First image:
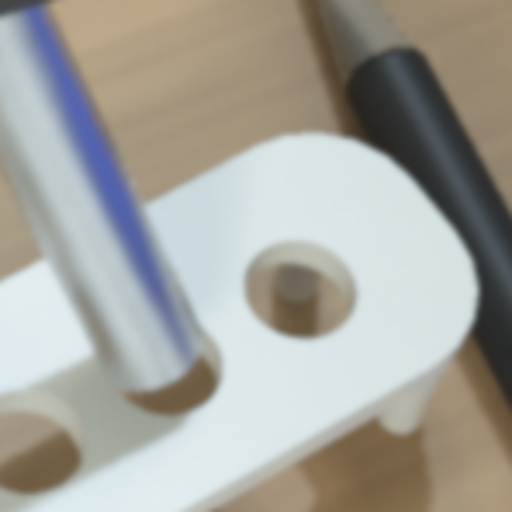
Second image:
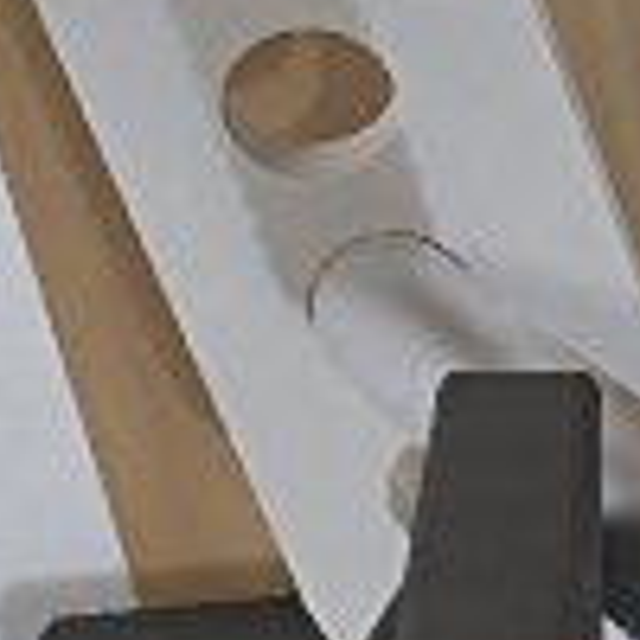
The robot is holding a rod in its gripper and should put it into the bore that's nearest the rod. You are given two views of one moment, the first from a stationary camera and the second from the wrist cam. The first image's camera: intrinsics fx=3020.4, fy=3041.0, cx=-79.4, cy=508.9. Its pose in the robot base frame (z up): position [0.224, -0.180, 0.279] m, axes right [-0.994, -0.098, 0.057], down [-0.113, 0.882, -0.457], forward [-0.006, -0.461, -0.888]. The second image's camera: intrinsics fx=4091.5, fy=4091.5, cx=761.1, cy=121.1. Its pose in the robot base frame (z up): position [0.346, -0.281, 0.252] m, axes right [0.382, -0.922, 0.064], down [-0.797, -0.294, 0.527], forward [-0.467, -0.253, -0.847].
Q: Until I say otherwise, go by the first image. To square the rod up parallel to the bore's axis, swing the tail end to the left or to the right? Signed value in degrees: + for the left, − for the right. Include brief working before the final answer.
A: Tip at (151, 347)
30 mm back along its center line: (48, 138)
If it were straight, that would be at (194, 173)
The difference has a component of 151.2 px to the left
At about 11.37 px/mm, that's 151.2 / 11.37 = 13.3 mm
Its tail end leans asin(13.3 / 30) = 26° that way, so its tip points to the right
So: -26
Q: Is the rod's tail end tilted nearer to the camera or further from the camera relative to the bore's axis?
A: further
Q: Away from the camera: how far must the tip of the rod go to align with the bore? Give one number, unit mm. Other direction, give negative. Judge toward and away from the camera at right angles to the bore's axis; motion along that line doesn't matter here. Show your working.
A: The first image: tip at (151, 347), bore at (165, 364)
The second image: tip at (389, 313), bore at (392, 303)
Let g be the gap along the axis, d the offset away from the first image's camera, and s the offset to the right in the first image
s ≈ -1.7 mm
In the first image it looks 1.2 mm out along the axis: 0.51 g + 0.86 d = 1.2
In the second image it looks -0.1 mm across the axis (right is positive): 0.89 d - 0.46 s = -0.1
Solving: g = 4.0 mm, d = -1.0 mm
So: 1.0
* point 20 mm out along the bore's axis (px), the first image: (194, 254)
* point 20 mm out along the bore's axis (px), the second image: (388, 485)
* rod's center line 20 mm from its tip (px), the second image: (475, 383)
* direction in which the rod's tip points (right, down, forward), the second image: [-0.35, -0.17, 0.92]
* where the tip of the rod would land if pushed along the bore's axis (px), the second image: (390, 278)
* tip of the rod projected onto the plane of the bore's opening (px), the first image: (146, 368)
